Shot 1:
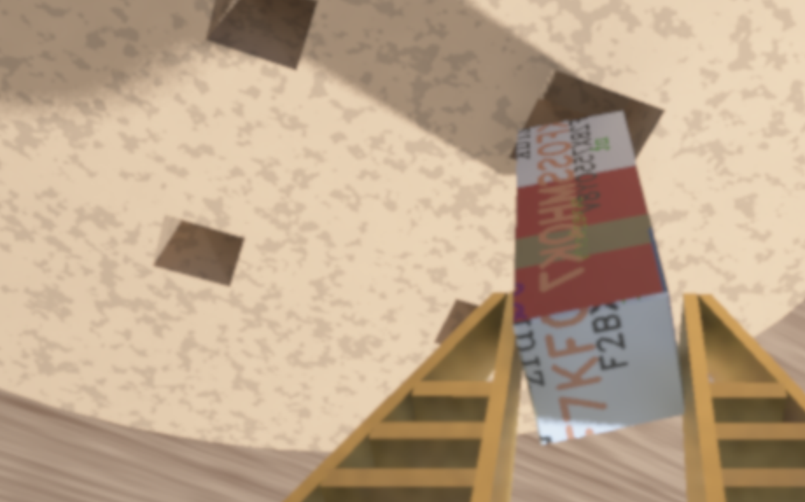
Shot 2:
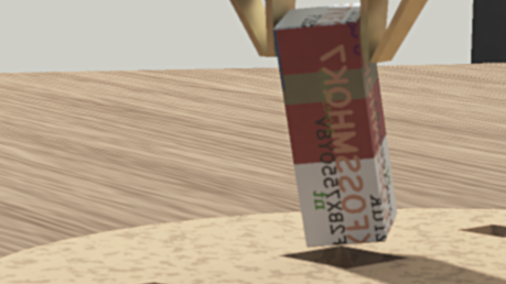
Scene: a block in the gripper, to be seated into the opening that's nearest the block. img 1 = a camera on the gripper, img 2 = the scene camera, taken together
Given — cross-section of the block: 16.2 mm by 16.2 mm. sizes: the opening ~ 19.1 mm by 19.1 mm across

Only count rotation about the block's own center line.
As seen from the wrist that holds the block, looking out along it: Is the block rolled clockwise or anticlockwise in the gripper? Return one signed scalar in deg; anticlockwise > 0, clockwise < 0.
10

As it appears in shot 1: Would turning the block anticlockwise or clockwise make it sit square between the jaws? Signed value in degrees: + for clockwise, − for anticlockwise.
10
